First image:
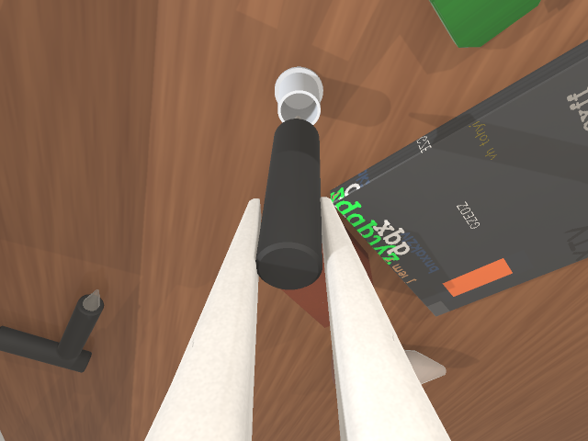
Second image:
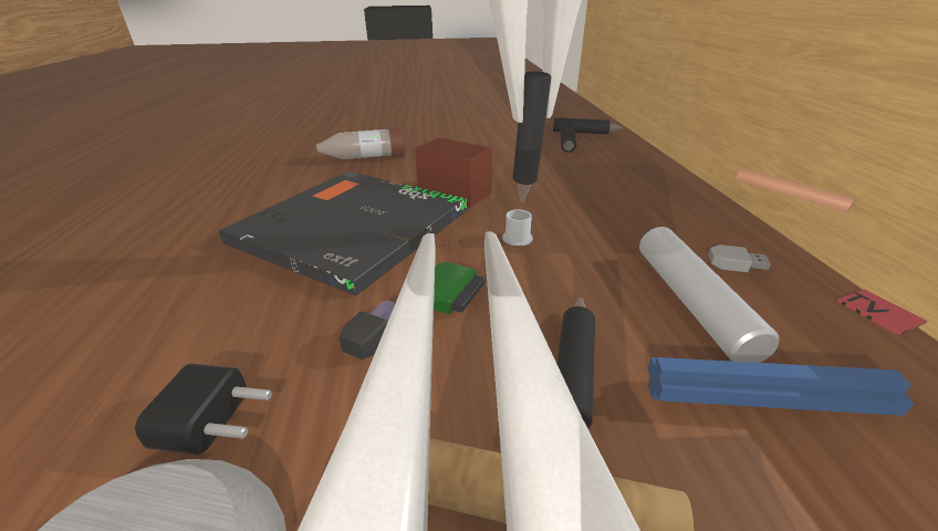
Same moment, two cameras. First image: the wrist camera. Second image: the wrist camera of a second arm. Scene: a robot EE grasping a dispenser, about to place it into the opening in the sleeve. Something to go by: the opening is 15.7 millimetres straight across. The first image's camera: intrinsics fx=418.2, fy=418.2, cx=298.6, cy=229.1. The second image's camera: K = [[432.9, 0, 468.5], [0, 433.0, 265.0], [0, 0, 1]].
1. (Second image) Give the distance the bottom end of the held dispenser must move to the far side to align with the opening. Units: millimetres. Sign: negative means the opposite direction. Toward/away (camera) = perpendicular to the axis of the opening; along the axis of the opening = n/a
1.7
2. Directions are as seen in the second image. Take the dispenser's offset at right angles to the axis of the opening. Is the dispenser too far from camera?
No
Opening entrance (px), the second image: (518, 215)
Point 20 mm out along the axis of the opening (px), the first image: (299, 135)
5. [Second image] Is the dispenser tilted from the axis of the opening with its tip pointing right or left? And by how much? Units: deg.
3° left
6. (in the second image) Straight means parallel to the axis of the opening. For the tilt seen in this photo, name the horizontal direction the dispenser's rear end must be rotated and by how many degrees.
Left, 3°
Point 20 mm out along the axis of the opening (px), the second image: (520, 189)
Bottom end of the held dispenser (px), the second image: (522, 202)
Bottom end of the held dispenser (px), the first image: (297, 118)
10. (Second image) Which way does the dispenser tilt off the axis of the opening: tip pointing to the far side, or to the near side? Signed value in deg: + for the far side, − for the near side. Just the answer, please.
1
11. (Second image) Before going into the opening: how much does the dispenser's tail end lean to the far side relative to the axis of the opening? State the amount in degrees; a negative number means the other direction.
-1
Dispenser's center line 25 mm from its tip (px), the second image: (526, 168)
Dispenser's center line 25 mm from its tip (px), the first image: (295, 149)
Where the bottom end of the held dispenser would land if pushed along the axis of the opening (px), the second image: (521, 216)
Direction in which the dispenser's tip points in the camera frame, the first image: [0.03, -0.65, 0.76]
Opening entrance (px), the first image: (299, 110)
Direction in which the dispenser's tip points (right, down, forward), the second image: [-0.04, 0.82, 0.57]
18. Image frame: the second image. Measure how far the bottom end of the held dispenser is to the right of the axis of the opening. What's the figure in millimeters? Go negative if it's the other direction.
1.6
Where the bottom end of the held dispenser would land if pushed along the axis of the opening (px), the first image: (297, 105)
